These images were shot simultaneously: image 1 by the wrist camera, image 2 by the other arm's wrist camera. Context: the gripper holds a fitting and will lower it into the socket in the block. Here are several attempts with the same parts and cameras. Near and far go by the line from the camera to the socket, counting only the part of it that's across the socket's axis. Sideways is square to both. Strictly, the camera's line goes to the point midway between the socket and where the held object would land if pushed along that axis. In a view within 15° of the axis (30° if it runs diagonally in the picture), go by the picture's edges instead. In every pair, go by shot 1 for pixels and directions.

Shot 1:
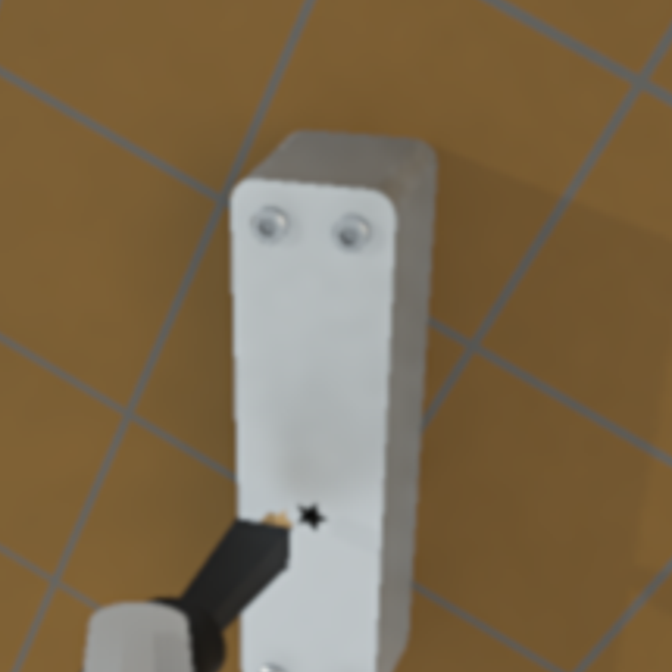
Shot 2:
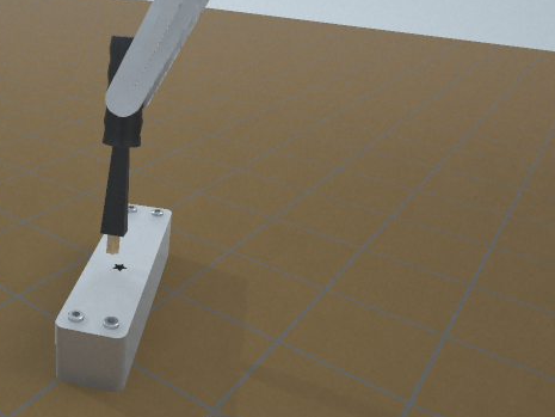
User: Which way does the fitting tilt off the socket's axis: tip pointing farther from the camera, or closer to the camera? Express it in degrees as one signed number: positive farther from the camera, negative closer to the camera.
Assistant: 8
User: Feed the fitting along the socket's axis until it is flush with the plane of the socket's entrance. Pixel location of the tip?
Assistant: (290, 505)

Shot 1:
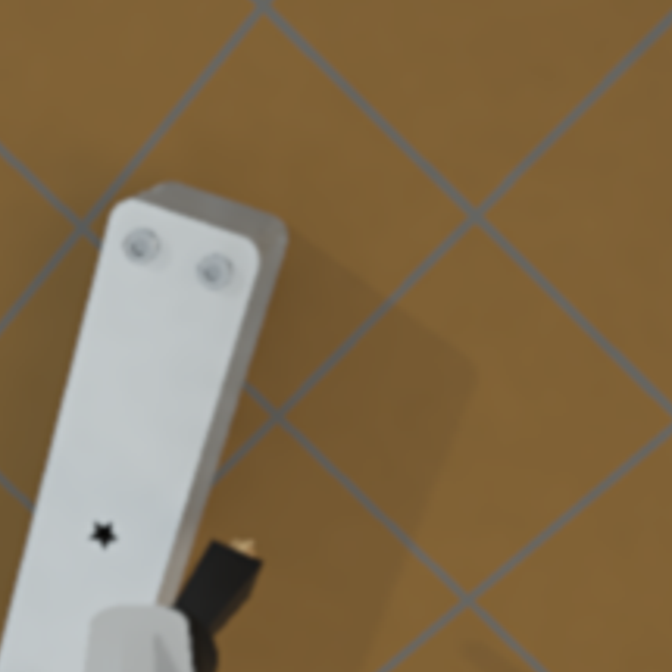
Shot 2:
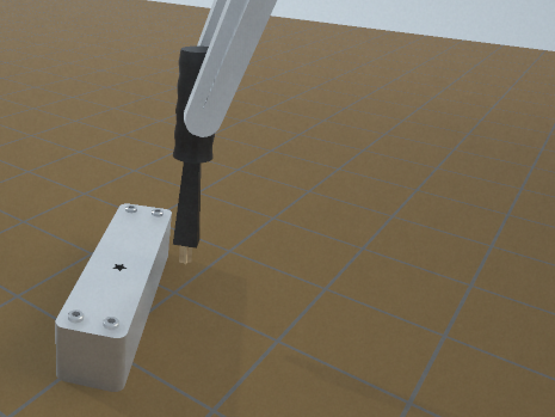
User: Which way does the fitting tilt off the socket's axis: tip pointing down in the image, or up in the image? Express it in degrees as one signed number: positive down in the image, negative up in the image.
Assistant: 2
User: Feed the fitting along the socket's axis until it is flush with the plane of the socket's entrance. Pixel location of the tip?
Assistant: (247, 545)

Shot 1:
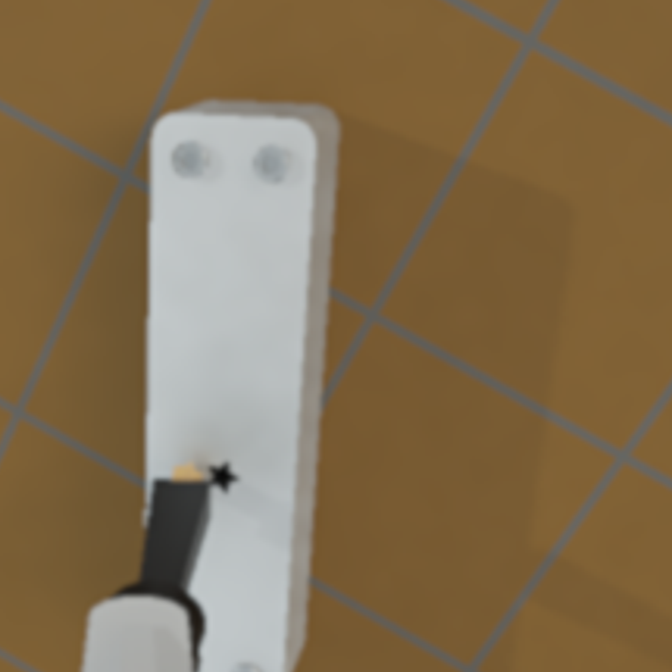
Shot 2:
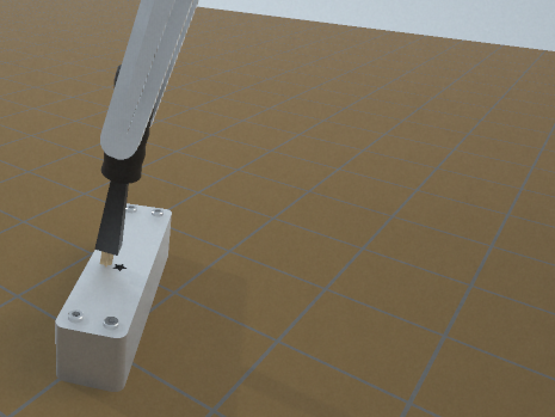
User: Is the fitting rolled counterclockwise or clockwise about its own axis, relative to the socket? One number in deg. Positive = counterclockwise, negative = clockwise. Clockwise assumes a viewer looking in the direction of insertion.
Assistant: 0
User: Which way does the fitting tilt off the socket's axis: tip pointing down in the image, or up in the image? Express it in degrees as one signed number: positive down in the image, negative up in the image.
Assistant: -9
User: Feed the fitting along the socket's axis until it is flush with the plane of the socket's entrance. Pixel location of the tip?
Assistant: (188, 472)
